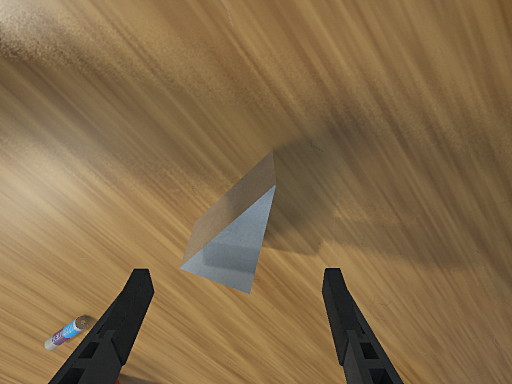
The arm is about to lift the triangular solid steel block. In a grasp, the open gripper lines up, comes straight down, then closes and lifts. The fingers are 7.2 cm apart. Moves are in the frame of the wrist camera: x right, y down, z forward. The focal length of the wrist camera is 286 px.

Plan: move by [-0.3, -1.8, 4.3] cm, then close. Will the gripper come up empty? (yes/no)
no
